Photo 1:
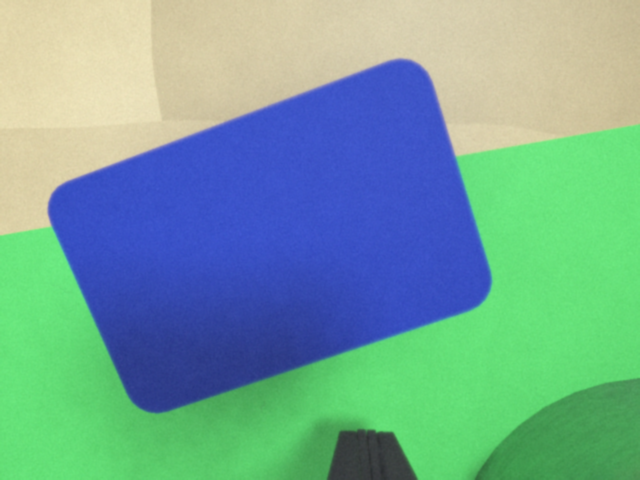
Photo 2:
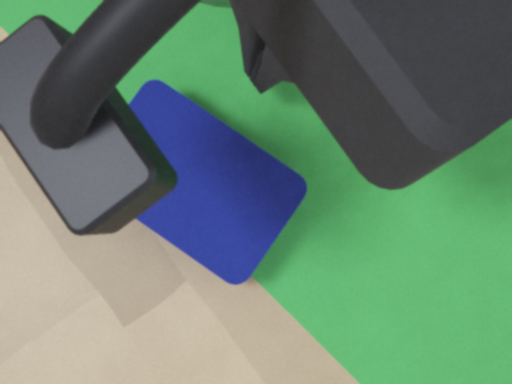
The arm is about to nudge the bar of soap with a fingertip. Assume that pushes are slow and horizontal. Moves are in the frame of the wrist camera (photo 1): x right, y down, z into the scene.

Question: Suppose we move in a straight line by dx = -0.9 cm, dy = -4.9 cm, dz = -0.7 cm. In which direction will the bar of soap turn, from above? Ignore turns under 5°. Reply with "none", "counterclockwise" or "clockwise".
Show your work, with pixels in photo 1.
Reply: The push goes from (364, 453) to (327, 244).
In photo 1, it goes mostly up.
The center of mass is at (277, 238).
The push's line passes right of the center of mass.
Pushing up, right of the center of mass, turns it counterclockwise.
Answer: counterclockwise
